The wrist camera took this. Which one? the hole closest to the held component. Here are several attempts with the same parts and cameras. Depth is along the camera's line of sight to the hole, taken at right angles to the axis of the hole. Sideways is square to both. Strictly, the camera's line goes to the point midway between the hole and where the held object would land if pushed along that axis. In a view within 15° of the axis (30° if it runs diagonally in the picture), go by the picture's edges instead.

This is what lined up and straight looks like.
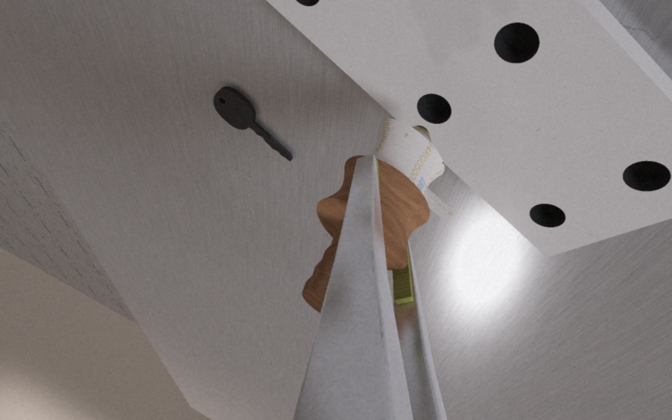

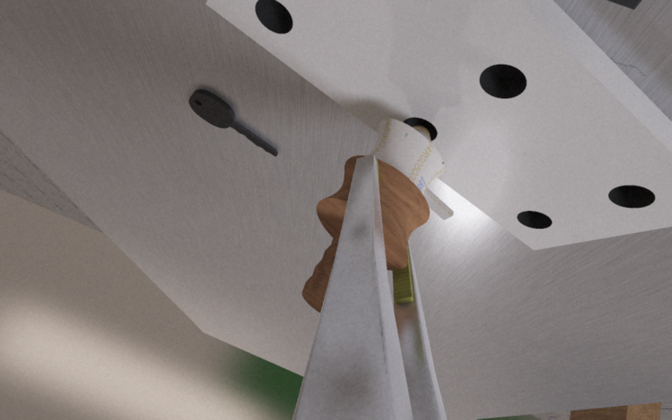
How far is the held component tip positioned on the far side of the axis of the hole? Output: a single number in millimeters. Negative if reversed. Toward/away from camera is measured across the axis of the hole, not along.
-2.6

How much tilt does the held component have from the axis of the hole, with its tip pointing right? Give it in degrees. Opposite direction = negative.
5.5

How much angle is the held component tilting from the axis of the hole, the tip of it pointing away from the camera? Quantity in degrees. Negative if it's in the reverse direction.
10.6

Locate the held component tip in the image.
(420,133)

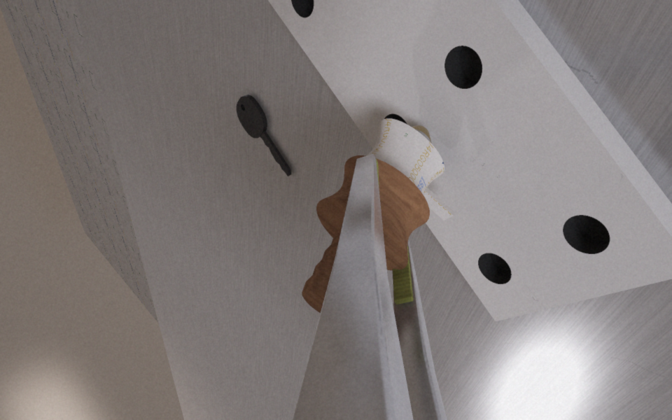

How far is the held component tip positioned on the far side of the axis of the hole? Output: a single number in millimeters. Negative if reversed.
-13.1

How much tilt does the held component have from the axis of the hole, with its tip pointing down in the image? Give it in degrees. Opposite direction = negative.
-20.2

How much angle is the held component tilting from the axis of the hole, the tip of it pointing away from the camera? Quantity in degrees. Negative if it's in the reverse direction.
4.7

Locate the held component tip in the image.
(420,133)

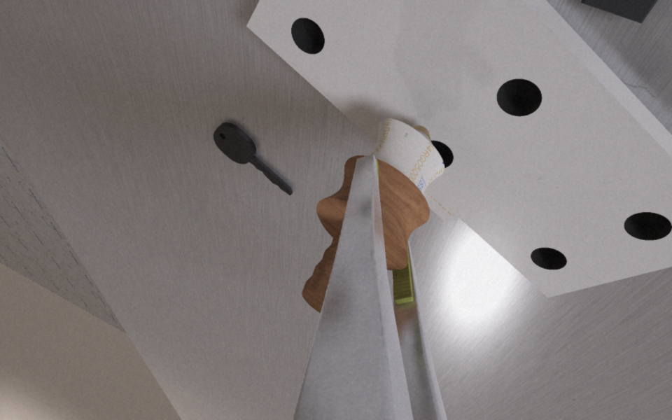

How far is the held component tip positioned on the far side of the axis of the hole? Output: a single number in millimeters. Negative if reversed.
-10.2

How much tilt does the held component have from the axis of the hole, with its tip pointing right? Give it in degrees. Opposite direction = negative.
0.1

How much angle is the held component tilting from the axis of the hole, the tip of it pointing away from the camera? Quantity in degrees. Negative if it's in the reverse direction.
-1.3

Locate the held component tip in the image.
(420,133)

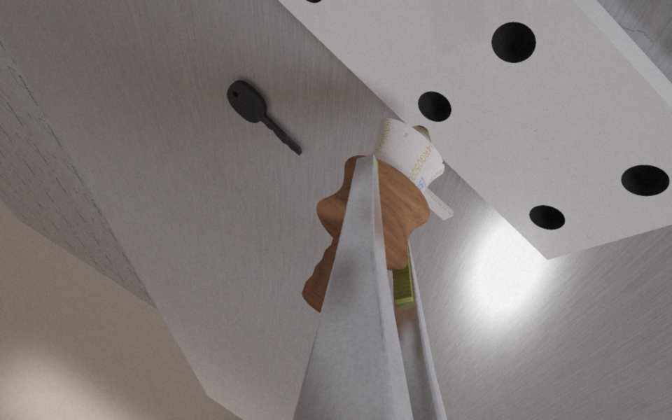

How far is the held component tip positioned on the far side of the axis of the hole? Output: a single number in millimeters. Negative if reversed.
-1.2

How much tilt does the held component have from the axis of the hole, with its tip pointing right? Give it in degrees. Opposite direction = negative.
-3.5

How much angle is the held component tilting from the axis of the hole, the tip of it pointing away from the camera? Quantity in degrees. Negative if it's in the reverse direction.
1.8

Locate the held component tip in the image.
(420,133)

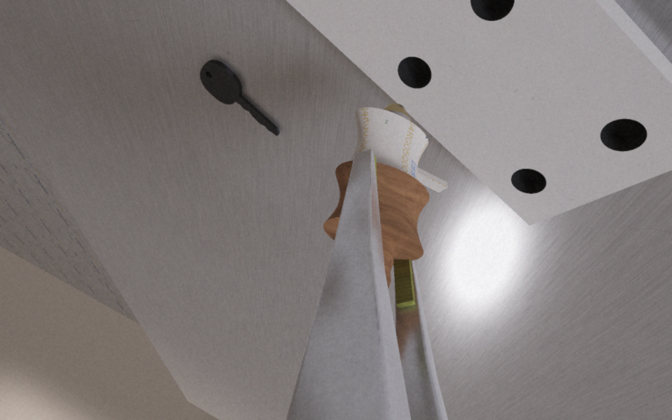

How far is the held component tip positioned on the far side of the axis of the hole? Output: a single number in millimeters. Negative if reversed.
-0.7

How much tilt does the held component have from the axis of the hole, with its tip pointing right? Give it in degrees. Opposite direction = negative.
-18.2

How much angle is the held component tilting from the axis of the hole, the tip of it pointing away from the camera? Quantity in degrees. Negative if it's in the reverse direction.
-5.0

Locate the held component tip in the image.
(395,109)

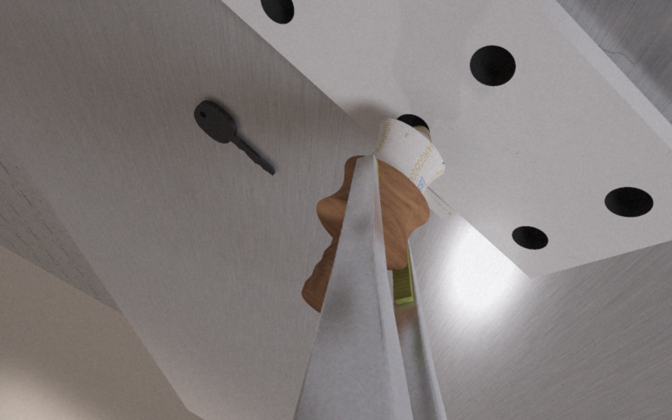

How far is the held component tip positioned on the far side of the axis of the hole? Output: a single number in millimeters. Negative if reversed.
-2.8

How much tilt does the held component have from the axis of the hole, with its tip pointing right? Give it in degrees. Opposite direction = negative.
0.0

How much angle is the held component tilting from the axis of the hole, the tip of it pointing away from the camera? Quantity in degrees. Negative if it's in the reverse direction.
0.0

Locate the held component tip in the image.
(420,133)

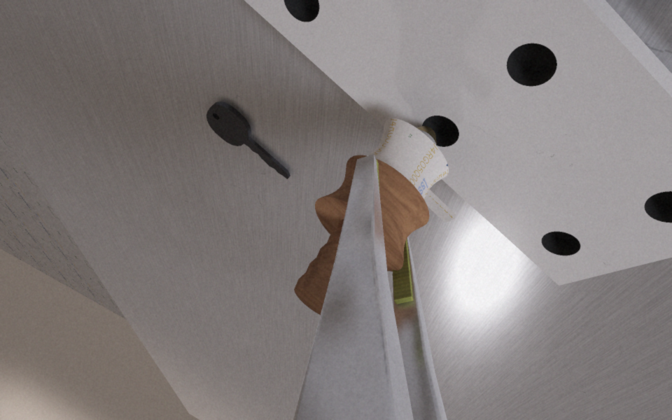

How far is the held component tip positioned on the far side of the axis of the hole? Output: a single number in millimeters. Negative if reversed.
2.8

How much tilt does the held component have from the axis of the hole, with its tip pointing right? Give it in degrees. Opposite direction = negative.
3.4

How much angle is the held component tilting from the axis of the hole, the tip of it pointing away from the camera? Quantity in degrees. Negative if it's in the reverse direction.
-2.1

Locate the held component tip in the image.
(426,133)
